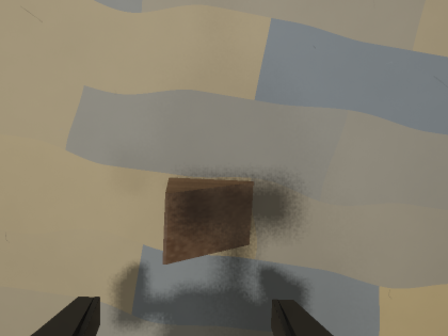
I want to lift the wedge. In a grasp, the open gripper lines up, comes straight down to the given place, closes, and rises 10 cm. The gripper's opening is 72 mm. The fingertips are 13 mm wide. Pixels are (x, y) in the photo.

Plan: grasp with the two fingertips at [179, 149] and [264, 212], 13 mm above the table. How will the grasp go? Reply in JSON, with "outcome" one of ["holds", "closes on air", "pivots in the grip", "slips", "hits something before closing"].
{"outcome": "slips"}
